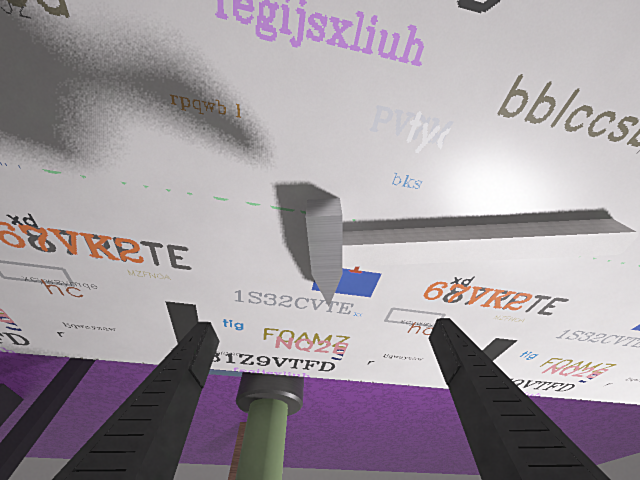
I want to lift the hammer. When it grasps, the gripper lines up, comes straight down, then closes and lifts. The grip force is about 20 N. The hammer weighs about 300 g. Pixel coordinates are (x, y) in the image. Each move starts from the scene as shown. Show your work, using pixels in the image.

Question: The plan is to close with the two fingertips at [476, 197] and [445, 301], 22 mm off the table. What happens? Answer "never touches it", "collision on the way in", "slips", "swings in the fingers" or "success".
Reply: Way in: clear.
Between the pads: nothing. They close 5 mm short of it.
Answer: never touches it

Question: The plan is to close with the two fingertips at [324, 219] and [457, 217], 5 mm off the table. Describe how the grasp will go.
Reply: Way in: a finger hits the hammer at [323, 224].
Answer: A finger hits the hammer on the way in.

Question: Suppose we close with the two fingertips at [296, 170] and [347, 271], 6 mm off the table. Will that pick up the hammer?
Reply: Way in: clear.
The fingers overlap it by 17 mm from their tips.
Width at the pads: 57 mm
Once gripped, the pads press on it about 10° from head-on.
Weight: about 300 g
Center of mass: [346, 248], 12 mm horizontally from the middle of where it's gripped
The pads can hold that.
Answer: Yes

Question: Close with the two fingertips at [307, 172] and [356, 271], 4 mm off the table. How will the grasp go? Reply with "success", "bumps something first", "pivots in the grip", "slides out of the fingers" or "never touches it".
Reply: Way in: clear.
The fingers overlap it by 18 mm from their tips.
Width at the pads: 55 mm
Once gripped, the pads press on it about 20° from head-on.
Weight: about 300 g
Center of mass: [346, 248], 10 mm horizontally from the middle of where it's gripped
The pads can hold that.
Answer: success

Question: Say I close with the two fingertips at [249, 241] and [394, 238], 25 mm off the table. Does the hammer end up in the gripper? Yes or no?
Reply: Way in: clear.
Between the pads: nothing. They close 3 mm short of it.
Answer: No

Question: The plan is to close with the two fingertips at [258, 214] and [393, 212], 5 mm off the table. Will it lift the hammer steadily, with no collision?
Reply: Way in: clear.
The fingers overlap it by 17 mm from their tips.
Width at the pads: 22 mm
Once gripped, the pads press on it head-on.
Weight: about 300 g
Center of mass: [346, 248], 30 mm horizontally from the middle of where it's gripped
The pads can hold that.
Answer: Yes.

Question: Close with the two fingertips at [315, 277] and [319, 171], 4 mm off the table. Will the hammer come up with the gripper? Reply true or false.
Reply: Way in: a finger hits the hammer at [324, 295].
Answer: false
